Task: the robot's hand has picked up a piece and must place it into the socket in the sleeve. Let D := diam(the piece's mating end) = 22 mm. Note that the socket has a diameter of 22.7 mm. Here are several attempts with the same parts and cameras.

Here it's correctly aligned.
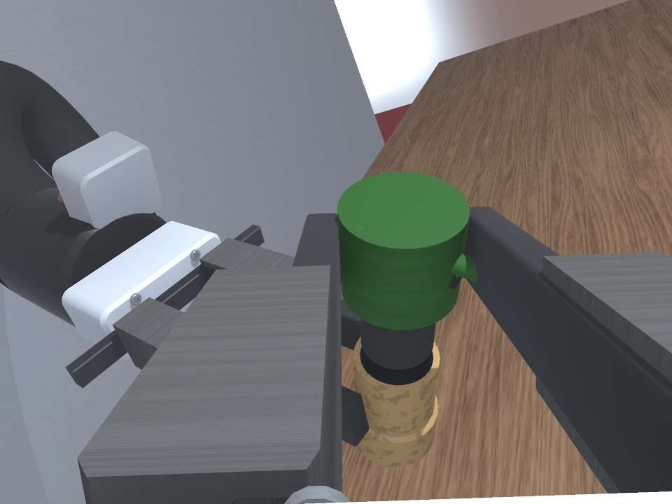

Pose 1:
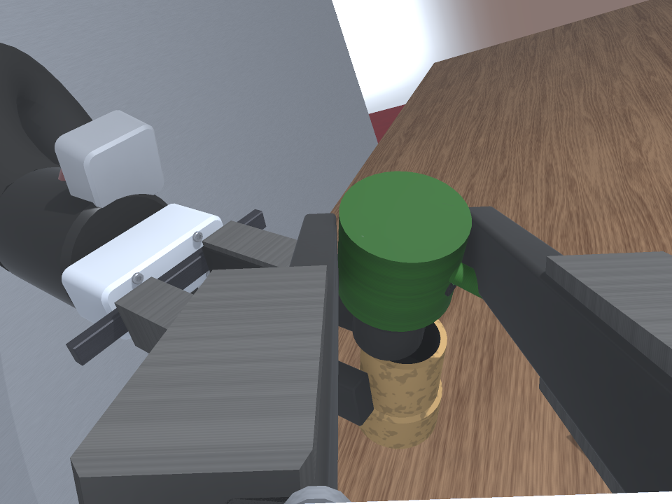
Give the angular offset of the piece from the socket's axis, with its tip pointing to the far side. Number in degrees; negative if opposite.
7
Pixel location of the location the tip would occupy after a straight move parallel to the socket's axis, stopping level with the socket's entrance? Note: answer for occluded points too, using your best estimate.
[387, 334]

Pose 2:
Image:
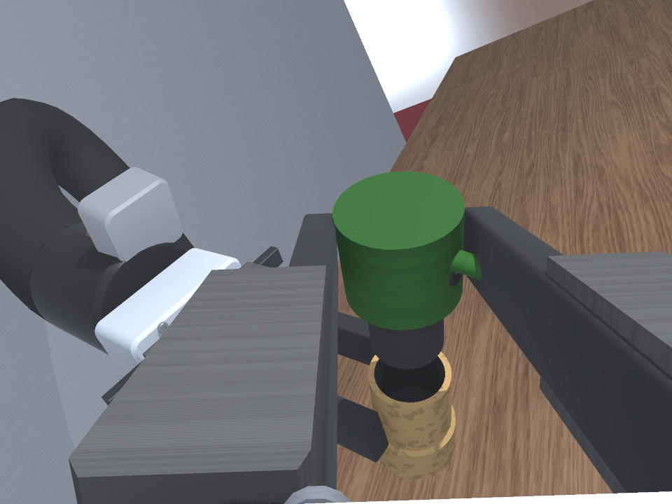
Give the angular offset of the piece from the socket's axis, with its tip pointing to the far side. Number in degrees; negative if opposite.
0
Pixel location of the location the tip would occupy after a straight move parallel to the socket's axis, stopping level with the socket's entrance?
[409, 372]
